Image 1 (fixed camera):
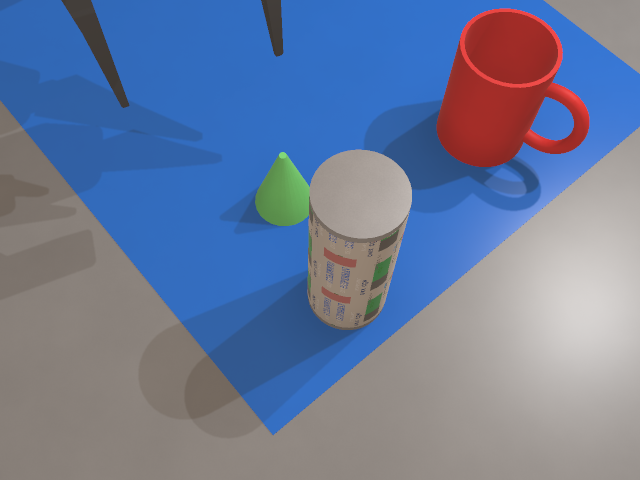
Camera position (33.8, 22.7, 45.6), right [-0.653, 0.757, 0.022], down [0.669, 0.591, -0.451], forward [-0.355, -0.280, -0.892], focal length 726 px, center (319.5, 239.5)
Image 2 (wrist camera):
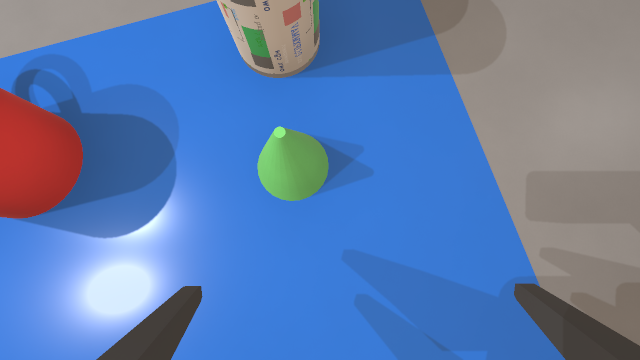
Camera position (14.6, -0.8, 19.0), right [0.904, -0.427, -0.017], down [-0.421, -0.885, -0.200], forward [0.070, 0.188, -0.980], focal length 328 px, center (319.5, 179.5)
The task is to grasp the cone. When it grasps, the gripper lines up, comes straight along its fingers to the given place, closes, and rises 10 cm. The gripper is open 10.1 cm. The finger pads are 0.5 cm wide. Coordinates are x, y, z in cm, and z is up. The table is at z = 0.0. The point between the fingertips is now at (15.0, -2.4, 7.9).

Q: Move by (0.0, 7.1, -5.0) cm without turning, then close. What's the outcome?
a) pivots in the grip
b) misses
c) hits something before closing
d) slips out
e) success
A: e
